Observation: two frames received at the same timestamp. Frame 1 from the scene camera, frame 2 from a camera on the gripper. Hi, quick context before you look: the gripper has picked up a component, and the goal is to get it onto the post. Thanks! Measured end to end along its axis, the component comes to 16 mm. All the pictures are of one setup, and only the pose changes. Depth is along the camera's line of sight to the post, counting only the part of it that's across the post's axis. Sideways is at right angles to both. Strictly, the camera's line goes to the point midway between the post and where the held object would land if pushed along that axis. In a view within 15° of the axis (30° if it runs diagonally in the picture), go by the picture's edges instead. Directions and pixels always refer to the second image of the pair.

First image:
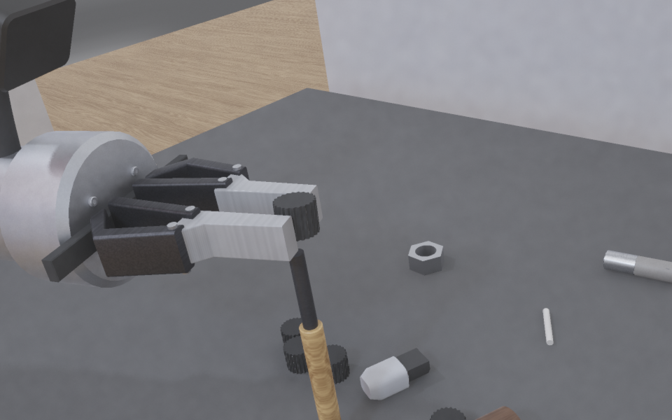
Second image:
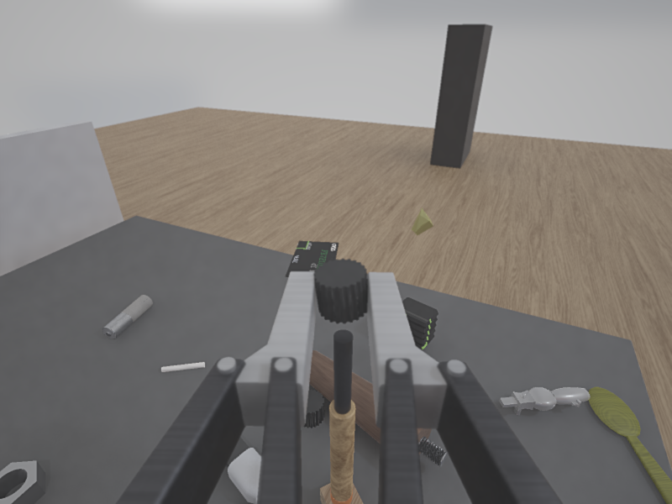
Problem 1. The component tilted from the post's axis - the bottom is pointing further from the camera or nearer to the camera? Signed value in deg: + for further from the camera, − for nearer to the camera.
-0.1

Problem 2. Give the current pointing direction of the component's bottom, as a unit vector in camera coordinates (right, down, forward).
[0.10, 0.86, 0.50]

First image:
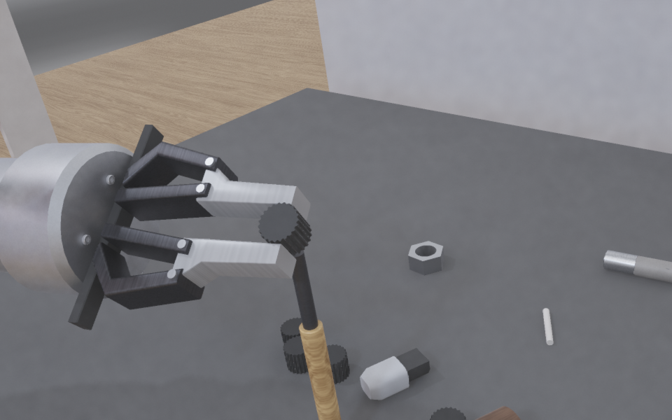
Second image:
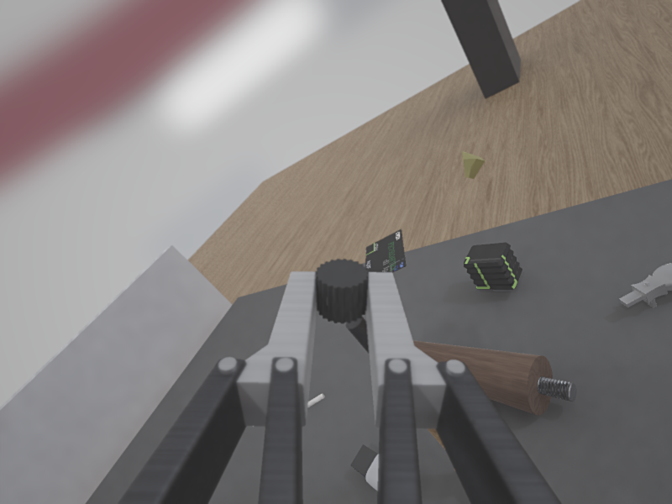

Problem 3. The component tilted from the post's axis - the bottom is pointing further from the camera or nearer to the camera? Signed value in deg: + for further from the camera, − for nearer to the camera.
16.1

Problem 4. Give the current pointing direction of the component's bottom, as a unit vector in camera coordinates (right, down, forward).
[0.00, 0.86, 0.51]

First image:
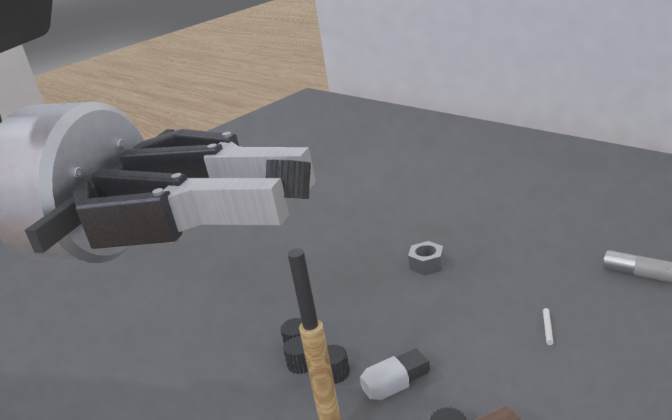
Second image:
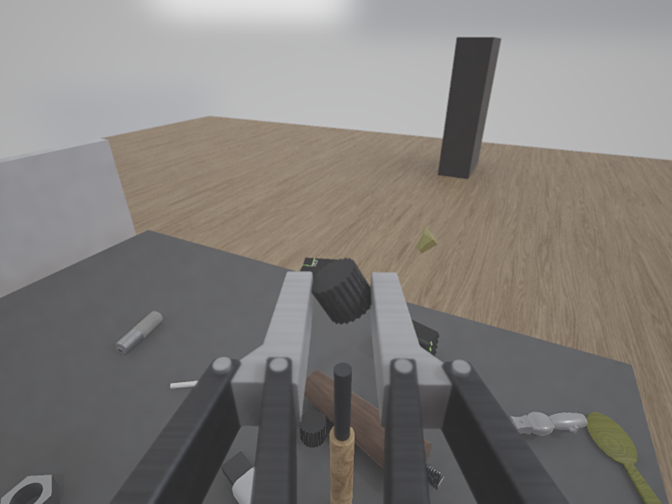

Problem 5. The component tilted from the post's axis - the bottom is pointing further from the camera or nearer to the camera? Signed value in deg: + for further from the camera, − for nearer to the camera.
-0.3

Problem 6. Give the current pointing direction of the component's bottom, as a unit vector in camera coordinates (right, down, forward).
[0.49, 0.77, 0.40]

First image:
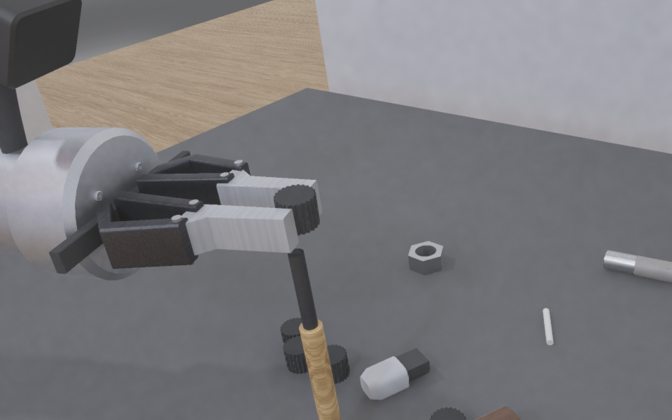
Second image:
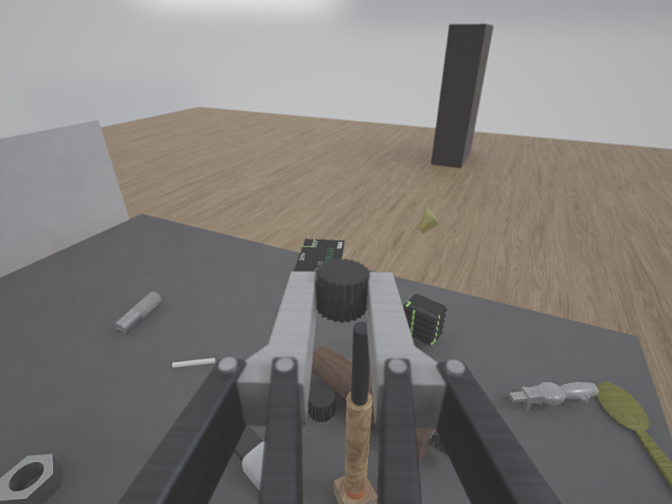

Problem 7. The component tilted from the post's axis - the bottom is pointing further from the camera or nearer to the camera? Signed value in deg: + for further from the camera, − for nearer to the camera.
-3.1

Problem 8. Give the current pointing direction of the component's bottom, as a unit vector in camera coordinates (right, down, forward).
[-0.05, 0.89, 0.46]

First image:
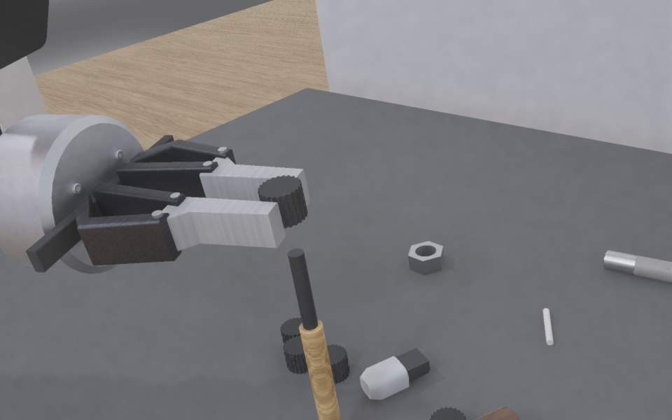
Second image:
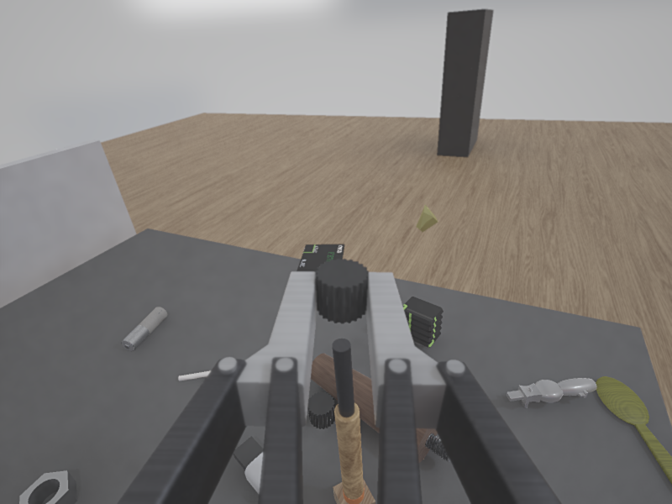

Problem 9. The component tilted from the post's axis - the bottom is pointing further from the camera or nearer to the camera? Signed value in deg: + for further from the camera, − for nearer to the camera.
-0.4

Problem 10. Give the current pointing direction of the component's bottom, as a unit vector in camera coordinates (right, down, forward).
[0.00, 0.86, 0.51]

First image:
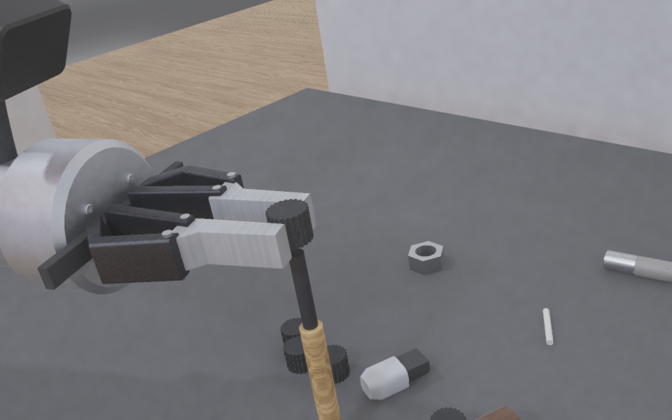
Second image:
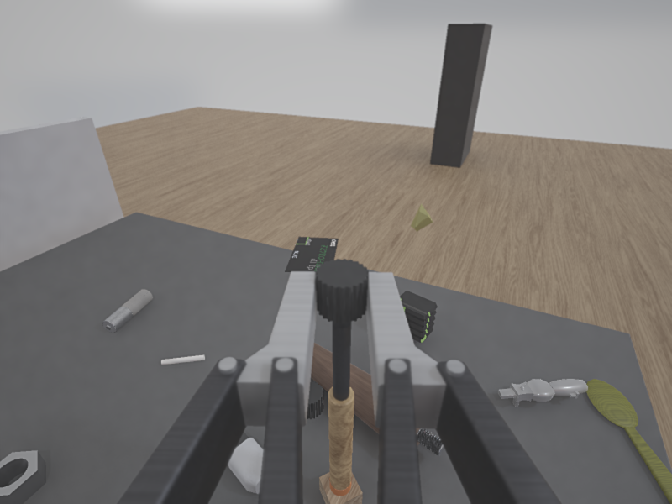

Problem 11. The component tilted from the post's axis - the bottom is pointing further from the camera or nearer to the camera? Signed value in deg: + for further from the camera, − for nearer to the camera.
0.0

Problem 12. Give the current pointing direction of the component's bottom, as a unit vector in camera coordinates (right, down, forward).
[0.00, 0.86, 0.51]
